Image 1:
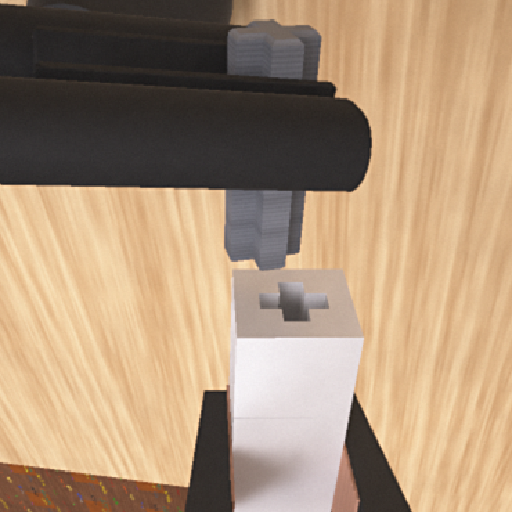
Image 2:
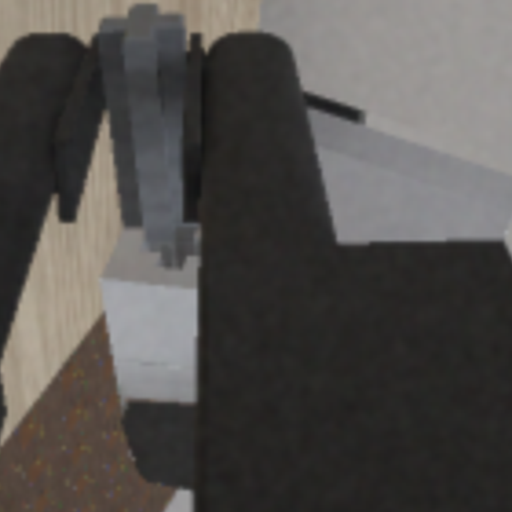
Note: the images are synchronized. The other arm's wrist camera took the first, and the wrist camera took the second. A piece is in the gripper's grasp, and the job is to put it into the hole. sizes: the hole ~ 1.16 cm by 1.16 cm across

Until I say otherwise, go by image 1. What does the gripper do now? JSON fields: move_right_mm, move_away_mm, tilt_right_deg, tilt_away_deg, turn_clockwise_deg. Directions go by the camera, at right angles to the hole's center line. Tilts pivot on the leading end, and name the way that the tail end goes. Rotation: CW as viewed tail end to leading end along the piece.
{"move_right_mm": 5.9, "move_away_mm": 0.5, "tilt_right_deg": 0, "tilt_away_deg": 0, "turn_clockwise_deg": 13}
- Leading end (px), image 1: (261, 253)
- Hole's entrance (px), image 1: (293, 301)
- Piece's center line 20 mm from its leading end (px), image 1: (268, 130)
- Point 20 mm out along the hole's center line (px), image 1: (304, 191)
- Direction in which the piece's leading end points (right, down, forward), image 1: [-0.01, 0.78, 0.62]
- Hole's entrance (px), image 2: (177, 245)
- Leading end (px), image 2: (161, 221)
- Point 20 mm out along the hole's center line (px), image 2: (167, 139)
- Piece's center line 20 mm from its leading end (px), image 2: (149, 106)
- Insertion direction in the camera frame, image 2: [0.05, 0.87, 0.48]
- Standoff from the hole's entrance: 9 mm
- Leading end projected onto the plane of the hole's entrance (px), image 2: (166, 268)
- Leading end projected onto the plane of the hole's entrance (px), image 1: (258, 300)
